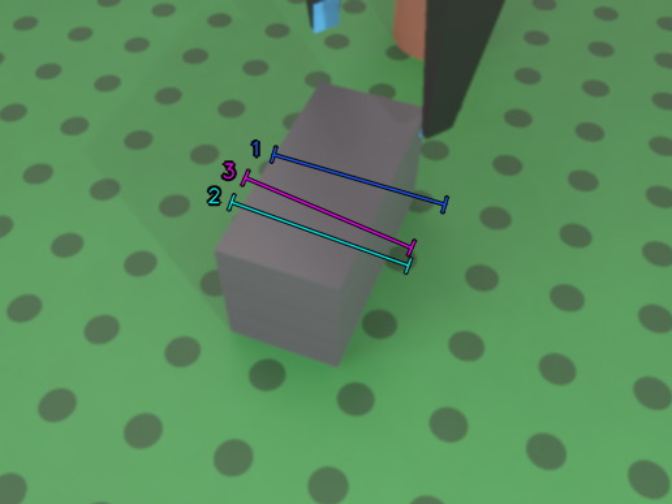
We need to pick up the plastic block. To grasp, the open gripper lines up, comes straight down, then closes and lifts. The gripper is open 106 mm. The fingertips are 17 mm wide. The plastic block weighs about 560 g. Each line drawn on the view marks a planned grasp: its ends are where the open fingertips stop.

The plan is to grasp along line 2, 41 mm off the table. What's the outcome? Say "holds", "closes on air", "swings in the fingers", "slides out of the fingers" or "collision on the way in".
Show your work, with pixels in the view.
Open fingertips: [231, 202] and [408, 265]
Way in: clear.
The fingers overlap it by 30 mm from their tips.
Width at the pads: 64 mm
Once gripped, the pads press on it head-on.
Weight: about 560 g
Center of mass: [328, 219], 16 mm horizontally from the middle of where it's gripped
The pads can hold that.
Answer: holds
